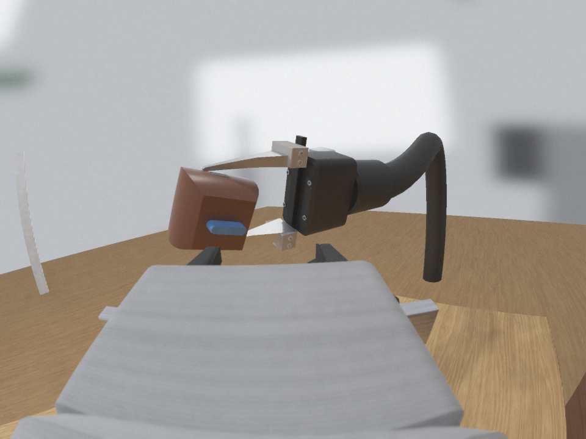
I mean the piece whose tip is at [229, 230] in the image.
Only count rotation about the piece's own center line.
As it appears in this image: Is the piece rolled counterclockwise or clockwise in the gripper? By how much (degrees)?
15 deg clockwise
